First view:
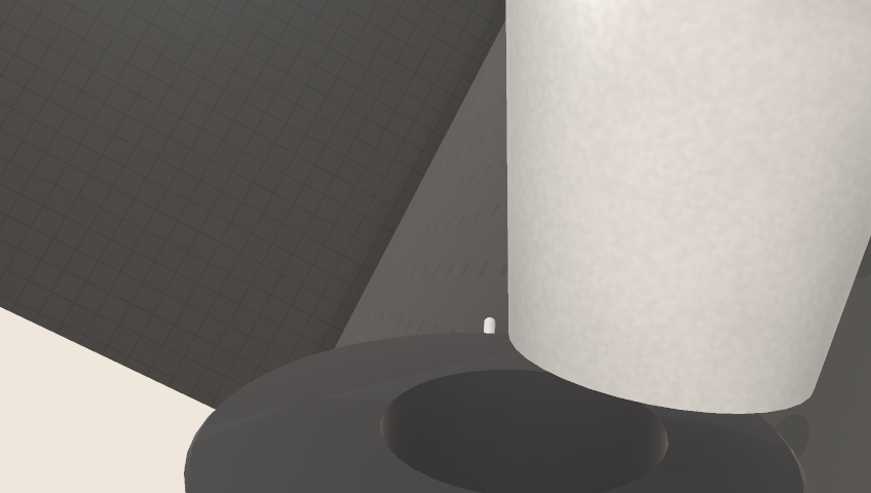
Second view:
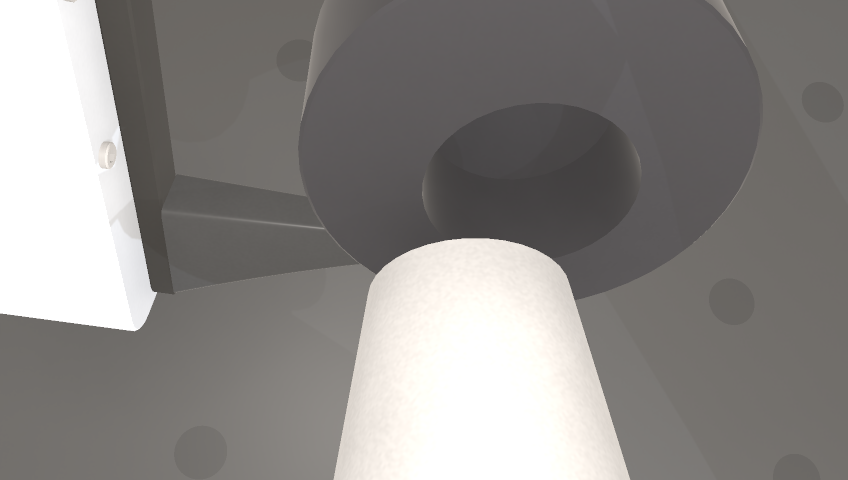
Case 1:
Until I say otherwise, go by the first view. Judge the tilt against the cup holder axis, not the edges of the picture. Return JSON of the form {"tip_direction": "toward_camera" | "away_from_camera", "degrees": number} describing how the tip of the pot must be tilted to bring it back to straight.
{"tip_direction": "away_from_camera", "degrees": 1.8}
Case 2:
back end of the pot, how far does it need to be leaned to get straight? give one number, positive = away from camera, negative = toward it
-1.8°
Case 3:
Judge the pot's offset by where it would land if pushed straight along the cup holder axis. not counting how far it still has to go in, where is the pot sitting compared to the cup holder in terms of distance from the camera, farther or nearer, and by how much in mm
nearer, 5.6 mm
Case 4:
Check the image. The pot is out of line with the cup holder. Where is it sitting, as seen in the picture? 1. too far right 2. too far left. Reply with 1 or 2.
1
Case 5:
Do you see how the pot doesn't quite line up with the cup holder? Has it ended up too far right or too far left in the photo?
It's ended up too far right.
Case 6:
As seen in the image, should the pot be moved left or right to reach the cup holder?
Left
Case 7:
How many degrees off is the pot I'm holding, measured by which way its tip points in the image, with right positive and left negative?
-4.7°
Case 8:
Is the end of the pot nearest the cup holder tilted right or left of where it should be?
left
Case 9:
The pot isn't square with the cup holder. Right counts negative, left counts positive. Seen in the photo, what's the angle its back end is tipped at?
-4.7°
